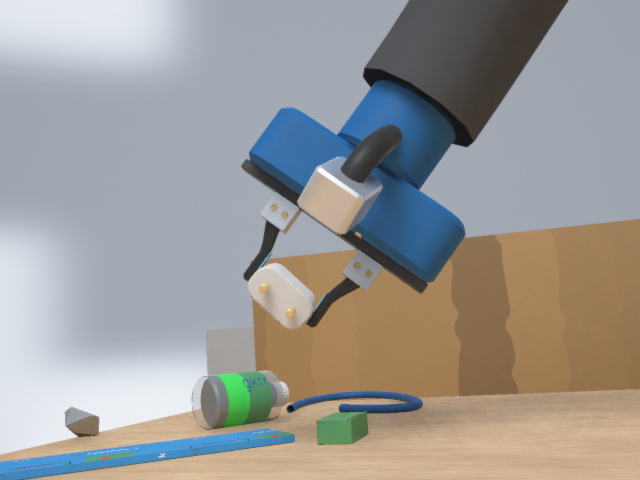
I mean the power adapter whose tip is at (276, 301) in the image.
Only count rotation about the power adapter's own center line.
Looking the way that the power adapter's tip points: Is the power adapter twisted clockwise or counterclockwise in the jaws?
Counterclockwise
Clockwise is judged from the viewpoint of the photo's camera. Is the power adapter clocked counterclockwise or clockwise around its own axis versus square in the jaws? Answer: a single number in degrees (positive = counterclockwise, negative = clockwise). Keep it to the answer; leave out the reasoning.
-8
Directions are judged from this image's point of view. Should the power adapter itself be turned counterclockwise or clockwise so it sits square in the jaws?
Counterclockwise
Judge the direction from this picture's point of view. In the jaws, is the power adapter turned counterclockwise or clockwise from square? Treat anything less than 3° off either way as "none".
Clockwise
